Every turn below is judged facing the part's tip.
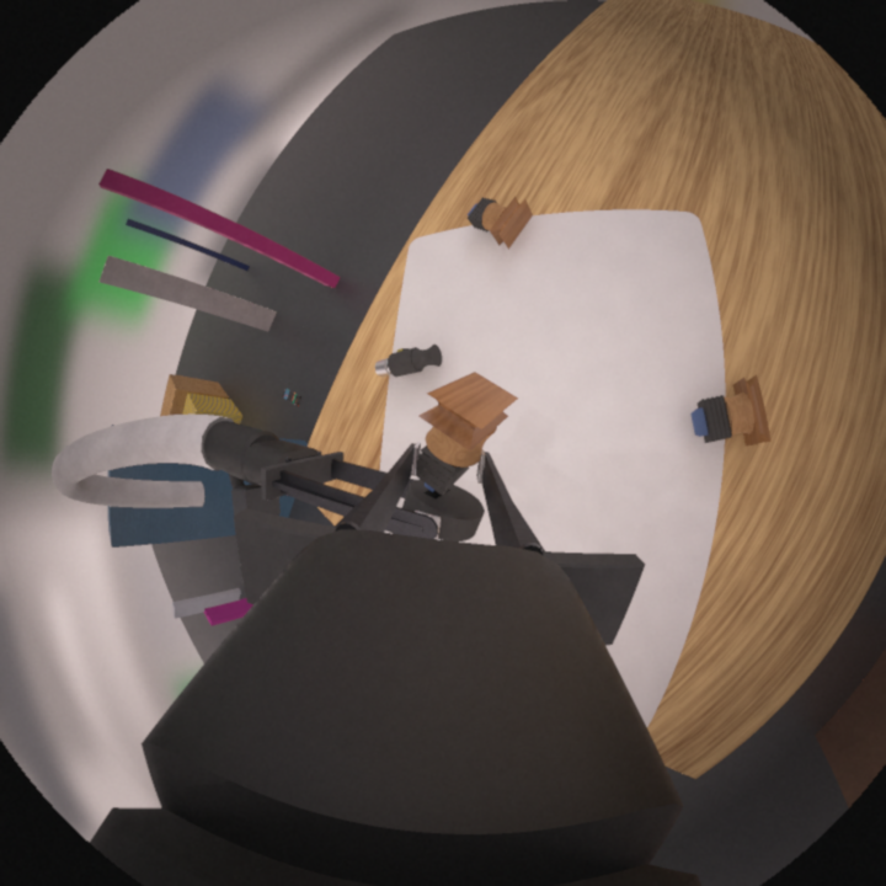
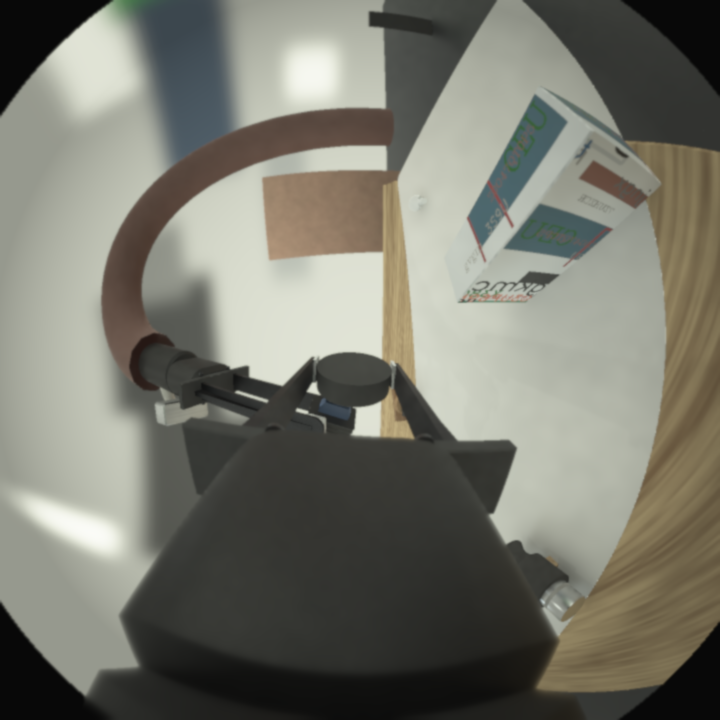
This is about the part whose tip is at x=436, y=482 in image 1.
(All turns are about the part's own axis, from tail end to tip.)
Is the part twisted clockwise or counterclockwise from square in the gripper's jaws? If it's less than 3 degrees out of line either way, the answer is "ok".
Counterclockwise
